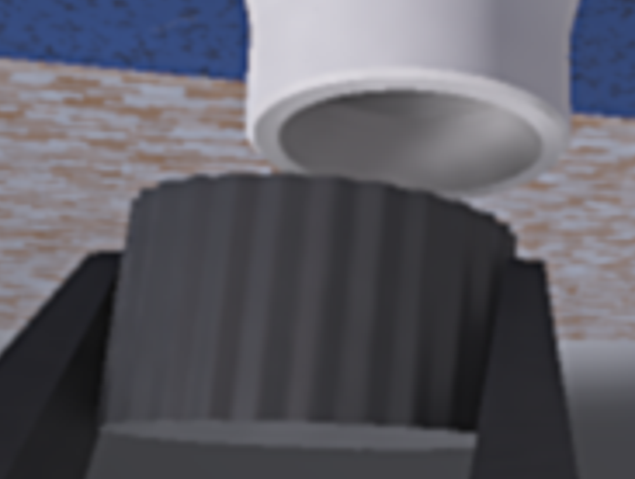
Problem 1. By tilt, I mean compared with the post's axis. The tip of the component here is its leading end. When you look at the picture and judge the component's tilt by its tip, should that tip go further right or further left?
The tip should go further left.

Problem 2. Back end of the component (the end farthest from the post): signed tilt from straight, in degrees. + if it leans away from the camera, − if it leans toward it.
5°

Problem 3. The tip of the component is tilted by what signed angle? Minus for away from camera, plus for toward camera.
+5°

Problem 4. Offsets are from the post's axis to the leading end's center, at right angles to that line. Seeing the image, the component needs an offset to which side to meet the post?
The right
